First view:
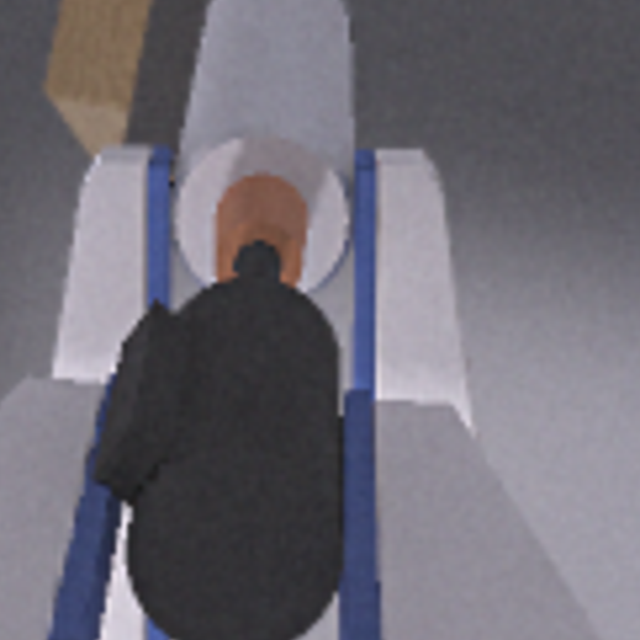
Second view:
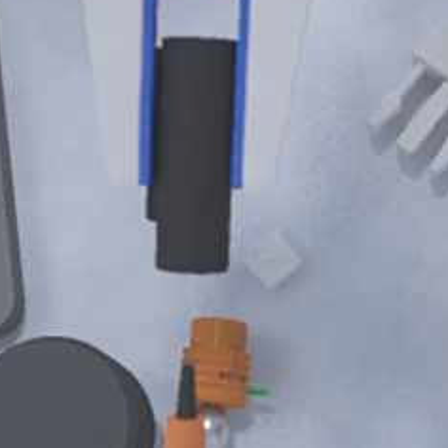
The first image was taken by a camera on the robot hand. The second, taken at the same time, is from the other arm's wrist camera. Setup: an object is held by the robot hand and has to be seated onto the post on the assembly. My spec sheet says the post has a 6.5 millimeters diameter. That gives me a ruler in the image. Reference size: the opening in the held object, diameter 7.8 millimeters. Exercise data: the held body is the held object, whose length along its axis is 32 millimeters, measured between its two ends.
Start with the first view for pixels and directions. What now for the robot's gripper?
It's lined up and straight, so push it straight on.
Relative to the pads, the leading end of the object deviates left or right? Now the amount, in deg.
0°
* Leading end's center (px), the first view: (250, 363)
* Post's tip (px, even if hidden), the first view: (255, 297)
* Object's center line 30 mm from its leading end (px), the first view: (235, 537)
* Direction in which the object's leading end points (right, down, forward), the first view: [0.01, -0.15, 0.99]
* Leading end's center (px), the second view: (191, 270)
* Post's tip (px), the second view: (188, 365)
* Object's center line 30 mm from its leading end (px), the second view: (199, 56)
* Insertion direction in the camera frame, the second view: [-0.04, 0.98, 0.19]
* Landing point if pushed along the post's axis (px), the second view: (188, 365)
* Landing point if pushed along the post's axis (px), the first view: (256, 298)
